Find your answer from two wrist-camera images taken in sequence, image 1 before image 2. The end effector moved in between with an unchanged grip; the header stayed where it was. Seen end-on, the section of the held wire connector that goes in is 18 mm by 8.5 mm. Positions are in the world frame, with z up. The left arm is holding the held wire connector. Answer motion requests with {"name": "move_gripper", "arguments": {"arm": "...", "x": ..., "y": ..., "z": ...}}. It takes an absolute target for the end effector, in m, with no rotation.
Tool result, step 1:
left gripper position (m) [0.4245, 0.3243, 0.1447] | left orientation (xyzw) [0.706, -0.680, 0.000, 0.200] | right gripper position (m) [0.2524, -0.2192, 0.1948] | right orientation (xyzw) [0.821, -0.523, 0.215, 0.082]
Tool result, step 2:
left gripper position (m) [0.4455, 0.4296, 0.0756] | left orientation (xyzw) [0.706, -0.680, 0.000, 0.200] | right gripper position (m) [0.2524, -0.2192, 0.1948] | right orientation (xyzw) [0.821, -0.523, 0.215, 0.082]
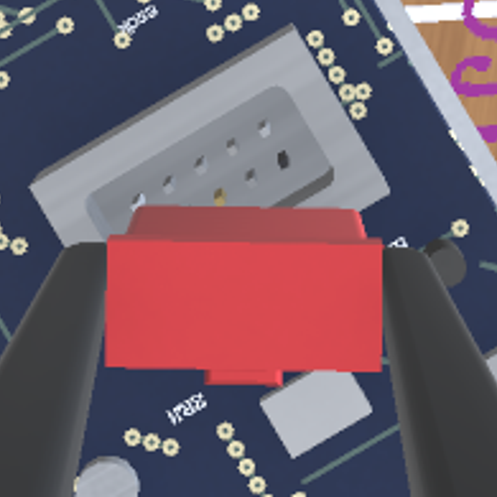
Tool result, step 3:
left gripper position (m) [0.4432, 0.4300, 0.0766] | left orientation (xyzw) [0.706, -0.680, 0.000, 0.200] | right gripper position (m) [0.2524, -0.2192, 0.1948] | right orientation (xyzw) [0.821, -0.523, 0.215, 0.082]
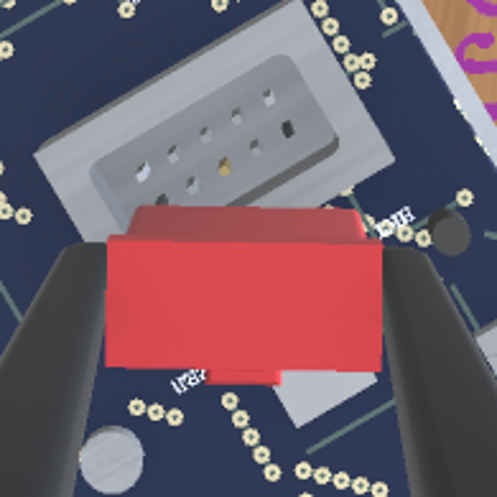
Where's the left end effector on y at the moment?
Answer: 0.4300
